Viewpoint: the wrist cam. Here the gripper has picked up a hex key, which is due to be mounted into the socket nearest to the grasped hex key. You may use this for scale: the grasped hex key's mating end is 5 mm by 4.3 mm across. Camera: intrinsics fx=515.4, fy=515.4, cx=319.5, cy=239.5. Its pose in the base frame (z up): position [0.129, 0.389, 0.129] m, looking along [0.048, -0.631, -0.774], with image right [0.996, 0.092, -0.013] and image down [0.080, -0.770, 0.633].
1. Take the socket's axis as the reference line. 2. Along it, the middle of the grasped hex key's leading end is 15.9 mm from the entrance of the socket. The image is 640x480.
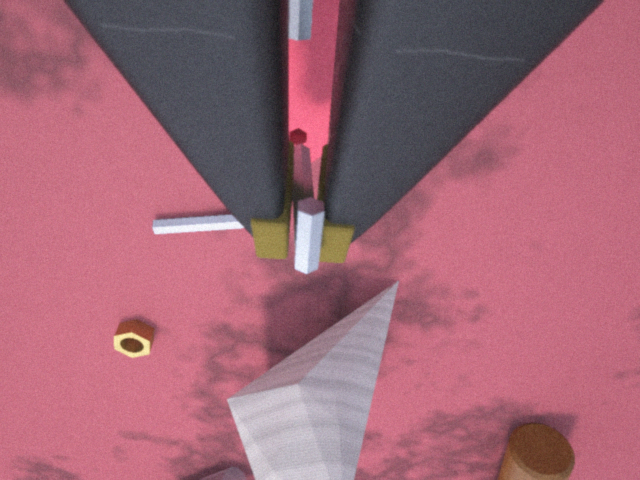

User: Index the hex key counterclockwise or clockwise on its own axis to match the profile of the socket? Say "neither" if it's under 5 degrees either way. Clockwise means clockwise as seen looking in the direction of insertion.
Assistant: neither
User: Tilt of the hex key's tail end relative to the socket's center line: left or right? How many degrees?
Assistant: Right, 5.0 degrees
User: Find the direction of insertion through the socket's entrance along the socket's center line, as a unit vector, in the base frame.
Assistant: [0.00, 0.00, -1.00]
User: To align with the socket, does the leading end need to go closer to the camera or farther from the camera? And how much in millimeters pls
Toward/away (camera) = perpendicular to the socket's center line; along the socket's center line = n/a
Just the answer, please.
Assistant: Farther, 4.8 mm
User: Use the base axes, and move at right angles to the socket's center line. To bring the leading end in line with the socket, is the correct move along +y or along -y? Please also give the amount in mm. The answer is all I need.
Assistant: -y, 4.8 mm
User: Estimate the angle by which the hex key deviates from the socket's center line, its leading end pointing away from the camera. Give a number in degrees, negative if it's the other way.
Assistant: -4.3
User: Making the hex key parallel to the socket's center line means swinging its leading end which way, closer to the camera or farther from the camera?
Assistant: Farther
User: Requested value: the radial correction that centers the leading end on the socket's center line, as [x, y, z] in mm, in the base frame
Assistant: [-0.9, -4.8, 0.0]
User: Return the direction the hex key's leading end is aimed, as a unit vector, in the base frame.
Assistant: [-0.09, 0.08, -0.99]
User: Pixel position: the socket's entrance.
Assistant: (298, 137)
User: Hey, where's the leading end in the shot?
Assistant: (300, 151)
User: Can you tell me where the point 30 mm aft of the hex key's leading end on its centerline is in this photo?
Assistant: (306, 241)
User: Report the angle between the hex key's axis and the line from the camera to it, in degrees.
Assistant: 34.3 degrees
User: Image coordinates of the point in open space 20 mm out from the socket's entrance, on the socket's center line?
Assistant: (294, 178)
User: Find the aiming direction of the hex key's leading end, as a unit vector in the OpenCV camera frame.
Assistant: [-0.07, -0.69, 0.72]
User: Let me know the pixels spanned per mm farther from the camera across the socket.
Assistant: 3.4
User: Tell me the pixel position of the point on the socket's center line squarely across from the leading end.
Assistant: (294, 169)
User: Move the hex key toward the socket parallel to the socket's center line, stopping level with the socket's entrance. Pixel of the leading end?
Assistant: (302, 120)
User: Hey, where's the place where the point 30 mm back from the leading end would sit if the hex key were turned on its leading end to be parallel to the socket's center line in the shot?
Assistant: (293, 232)
